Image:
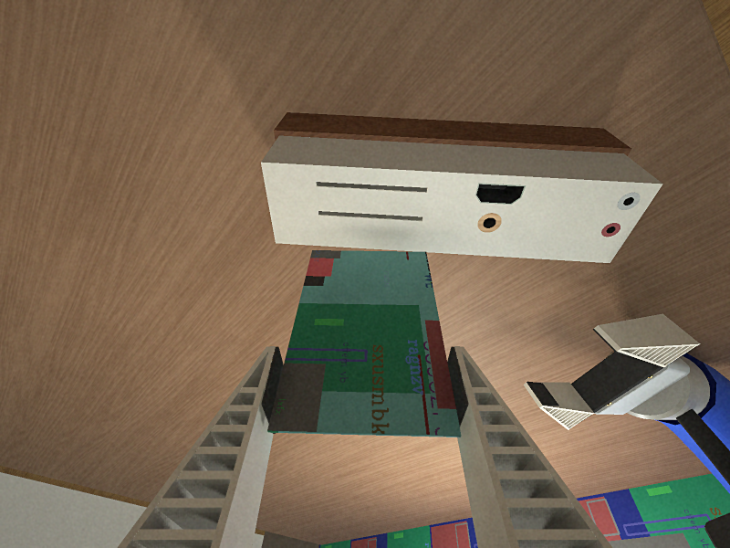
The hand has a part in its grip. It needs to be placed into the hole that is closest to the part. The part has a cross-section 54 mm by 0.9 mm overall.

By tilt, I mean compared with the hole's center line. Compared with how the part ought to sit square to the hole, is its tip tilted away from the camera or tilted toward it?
Away from the camera
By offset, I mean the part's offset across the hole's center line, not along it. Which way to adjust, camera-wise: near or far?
Near.
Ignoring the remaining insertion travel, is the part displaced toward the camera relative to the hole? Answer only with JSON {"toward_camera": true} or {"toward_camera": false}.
{"toward_camera": false}
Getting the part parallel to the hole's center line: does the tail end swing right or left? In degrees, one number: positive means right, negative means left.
-2
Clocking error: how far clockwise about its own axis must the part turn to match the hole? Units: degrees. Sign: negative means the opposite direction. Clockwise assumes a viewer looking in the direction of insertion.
2
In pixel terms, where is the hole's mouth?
(370, 216)
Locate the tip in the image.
(369, 251)
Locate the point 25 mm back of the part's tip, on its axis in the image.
(368, 287)
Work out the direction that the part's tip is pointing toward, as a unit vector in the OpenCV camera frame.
[0.03, -0.64, 0.76]
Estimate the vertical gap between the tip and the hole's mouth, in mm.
28.2 mm
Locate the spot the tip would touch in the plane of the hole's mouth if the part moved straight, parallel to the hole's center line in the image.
(371, 219)
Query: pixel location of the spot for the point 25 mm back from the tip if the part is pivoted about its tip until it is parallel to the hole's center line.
(366, 288)
